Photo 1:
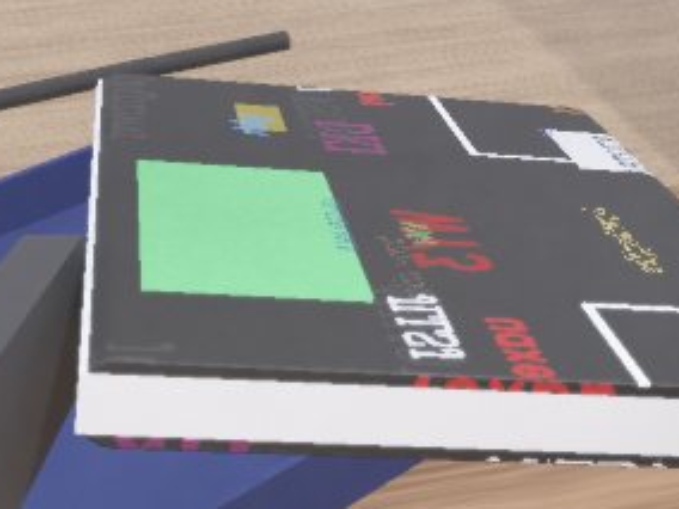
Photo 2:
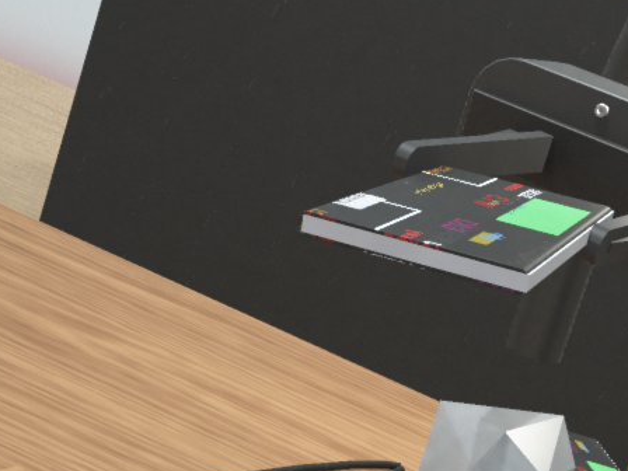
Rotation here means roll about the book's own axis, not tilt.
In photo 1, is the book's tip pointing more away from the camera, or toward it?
Away

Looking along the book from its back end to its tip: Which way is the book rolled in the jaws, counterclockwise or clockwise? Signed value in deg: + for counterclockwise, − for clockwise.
-7

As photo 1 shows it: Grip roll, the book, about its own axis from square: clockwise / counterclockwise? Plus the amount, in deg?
Clockwise, 7 deg

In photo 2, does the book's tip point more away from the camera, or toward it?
Toward
